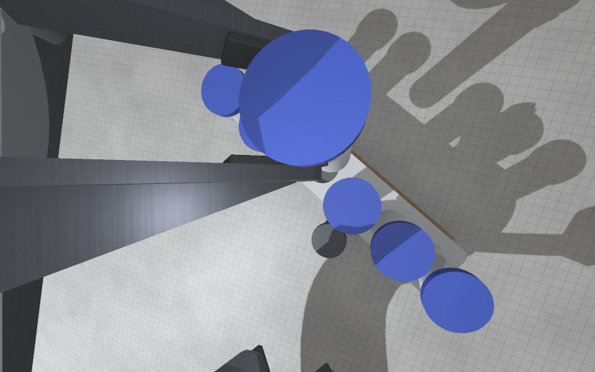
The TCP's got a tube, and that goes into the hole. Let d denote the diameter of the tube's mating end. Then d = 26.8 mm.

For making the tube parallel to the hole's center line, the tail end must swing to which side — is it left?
yes

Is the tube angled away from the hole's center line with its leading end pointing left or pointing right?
left

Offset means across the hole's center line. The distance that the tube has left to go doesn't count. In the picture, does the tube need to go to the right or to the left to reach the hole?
It needs to go to the left.

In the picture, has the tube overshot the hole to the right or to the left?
It has overshot to the right.

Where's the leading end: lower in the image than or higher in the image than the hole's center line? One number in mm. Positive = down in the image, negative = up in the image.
-8.6

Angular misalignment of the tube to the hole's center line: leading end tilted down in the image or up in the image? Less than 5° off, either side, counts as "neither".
neither
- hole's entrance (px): [322, 166]
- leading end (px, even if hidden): [331, 153]
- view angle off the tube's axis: 7°
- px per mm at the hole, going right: 1.2
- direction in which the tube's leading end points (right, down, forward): [0.20, -0.02, 0.98]

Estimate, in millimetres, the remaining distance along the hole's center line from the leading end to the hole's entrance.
Unclear from nearly end-on: probably 14 to 35 mm. A look from the side would settle it.
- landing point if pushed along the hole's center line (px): [335, 156]
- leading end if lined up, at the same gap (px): [316, 165]
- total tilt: 4°
